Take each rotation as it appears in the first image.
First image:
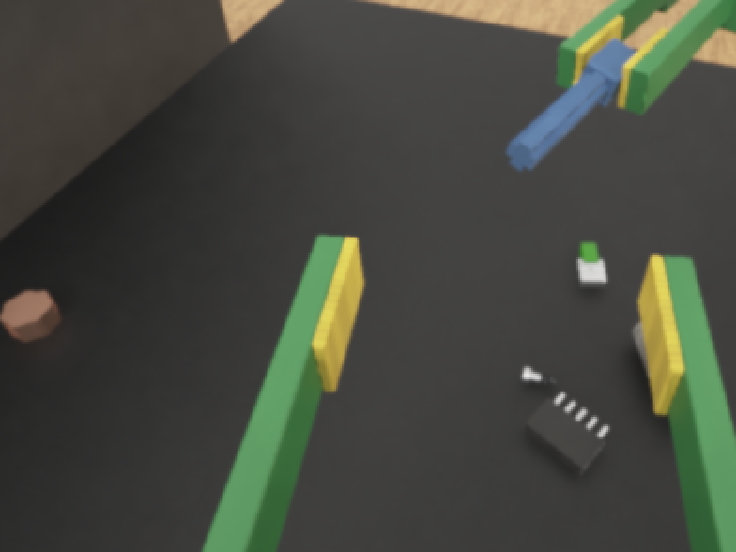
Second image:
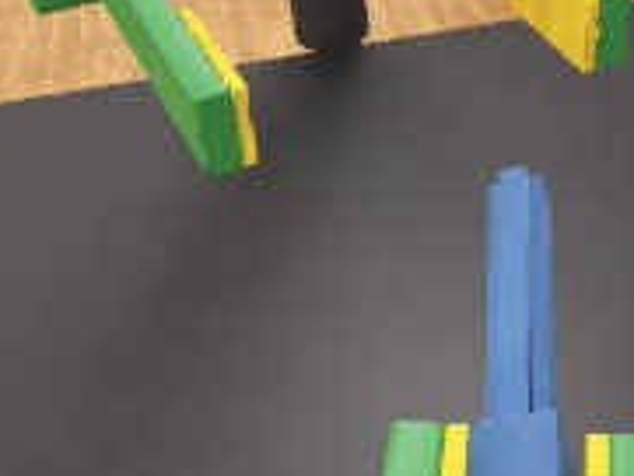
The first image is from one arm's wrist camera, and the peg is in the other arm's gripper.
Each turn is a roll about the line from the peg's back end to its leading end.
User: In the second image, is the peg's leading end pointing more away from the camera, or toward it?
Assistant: away

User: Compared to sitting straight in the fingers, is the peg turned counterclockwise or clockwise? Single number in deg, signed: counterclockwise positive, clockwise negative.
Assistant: -17
